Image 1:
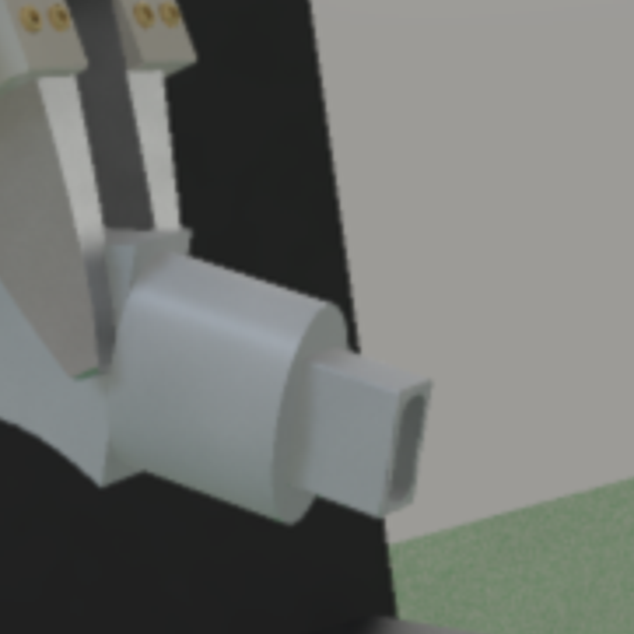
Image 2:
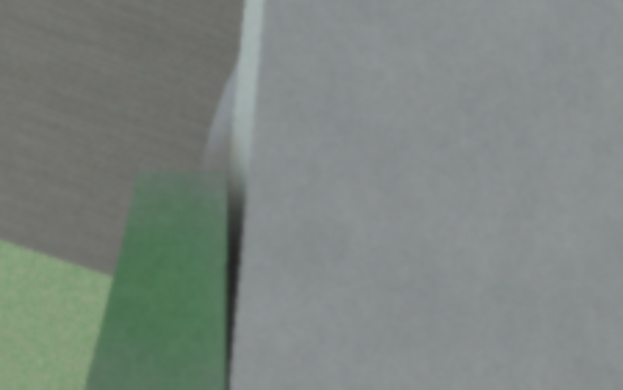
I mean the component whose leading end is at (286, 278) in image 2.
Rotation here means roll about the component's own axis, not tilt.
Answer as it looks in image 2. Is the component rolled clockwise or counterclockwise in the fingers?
clockwise
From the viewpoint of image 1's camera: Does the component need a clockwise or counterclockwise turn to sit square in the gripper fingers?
clockwise
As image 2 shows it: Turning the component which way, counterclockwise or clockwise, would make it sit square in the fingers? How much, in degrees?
counterclockwise, 5°
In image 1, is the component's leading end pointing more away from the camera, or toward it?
toward
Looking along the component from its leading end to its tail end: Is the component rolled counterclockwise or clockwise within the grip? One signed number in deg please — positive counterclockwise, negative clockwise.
5
